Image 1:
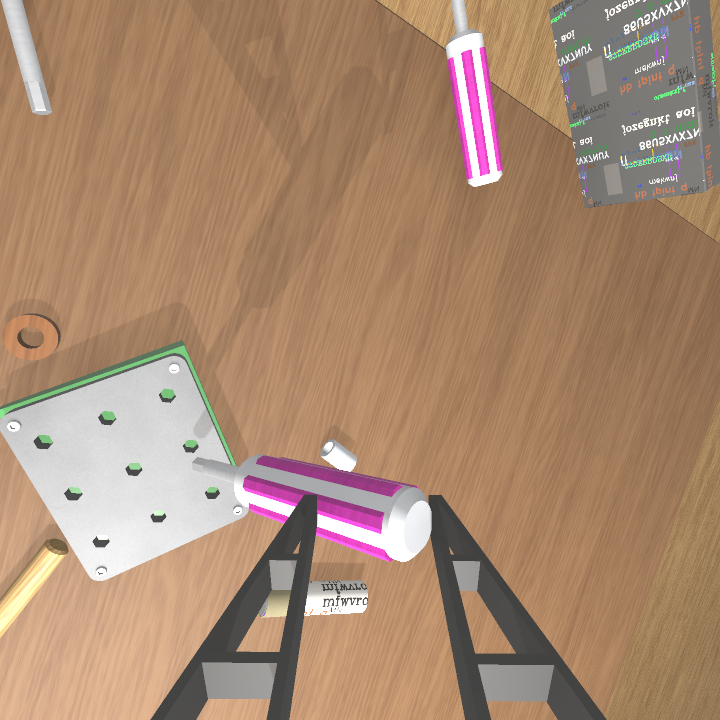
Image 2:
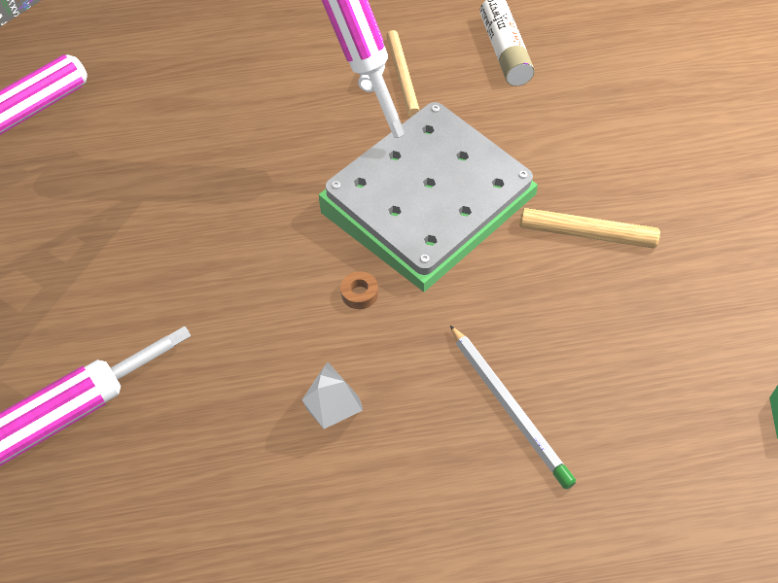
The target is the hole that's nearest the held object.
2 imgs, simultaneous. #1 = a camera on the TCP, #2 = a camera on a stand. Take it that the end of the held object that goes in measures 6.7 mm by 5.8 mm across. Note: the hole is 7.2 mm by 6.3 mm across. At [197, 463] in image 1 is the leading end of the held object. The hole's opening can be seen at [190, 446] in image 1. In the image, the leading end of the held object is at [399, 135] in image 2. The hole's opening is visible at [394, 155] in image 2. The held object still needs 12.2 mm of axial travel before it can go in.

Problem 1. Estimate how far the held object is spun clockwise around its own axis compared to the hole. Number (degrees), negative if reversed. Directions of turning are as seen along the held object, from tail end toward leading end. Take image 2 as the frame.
+16
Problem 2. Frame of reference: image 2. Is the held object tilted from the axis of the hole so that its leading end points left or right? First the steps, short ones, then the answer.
Leading end at [399, 135]
50 mm back along its center line: [366, 52]
If it were straight, that would be at [404, 68]
The difference has a component of 39.8 px left
At about 1.99 px/mm, that's 39.8 / 1.99 = 20.0 mm
Its tail end leans asin(20.0 / 50) = 24° that way, so its leading end points right
=> Right
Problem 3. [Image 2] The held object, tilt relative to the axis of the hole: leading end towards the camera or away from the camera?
Towards
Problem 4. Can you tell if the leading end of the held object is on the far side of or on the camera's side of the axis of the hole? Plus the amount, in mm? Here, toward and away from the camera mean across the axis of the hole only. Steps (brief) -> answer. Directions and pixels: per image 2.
Image 2: leading end at [399, 135], hole at [394, 155]
Image 1: leading end at [197, 463], hole at [190, 446]
Let g be the gap along the axis, d the offset away from image 2's camera, and s the offset to the right in image 2
s ≈ 1.6 mm
In image 2 it looks 11.0 mm out along the axis: 0.63 g + 0.77 d = 11.0
In image 1 it looks 3.2 mm across the axis (right is positive): 0.9 d - 0.43 s = 3.2
Solving: g = 12.2 mm, d = 4.3 mm
=> Far side, 4.3 mm
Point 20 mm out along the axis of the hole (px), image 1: [190, 464]
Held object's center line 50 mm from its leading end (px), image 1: [266, 483]
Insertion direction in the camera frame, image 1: [-0.33, -0.22, 0.92]
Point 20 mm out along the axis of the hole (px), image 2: [396, 131]
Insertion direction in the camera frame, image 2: [-0.04, 0.51, 0.86]
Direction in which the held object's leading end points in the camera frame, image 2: [0.35, 0.75, 0.56]
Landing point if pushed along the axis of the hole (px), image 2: [398, 149]
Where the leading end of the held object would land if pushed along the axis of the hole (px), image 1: [197, 452]
